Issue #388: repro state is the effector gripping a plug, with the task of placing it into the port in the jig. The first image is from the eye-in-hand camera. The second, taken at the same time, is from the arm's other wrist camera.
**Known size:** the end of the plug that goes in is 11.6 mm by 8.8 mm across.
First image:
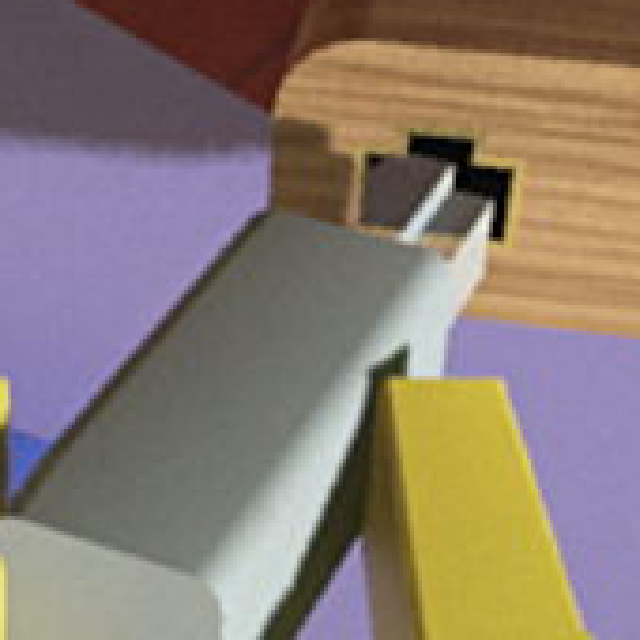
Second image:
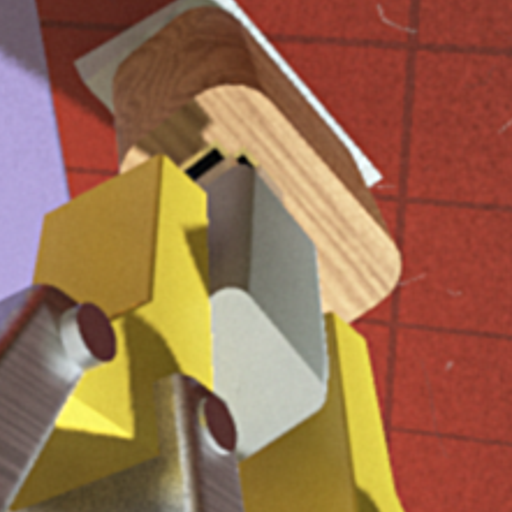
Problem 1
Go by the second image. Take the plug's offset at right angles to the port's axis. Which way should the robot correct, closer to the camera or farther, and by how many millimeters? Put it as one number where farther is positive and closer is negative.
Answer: +2.0 mm

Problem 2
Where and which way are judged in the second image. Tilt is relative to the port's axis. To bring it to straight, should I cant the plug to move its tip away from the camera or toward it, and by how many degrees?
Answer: Tip toward the camera, 13°

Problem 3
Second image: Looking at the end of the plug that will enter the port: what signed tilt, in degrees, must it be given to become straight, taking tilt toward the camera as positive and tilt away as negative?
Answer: 13°

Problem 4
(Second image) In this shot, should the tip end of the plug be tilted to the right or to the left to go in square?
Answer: It should be tilted to the left.

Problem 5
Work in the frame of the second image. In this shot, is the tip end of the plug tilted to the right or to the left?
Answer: It's tilted to the right.

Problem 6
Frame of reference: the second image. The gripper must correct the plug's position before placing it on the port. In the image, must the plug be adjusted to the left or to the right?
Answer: To the left

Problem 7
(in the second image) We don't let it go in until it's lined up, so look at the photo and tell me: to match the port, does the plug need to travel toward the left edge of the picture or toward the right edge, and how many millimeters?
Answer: Toward the left edge, 1.7 mm
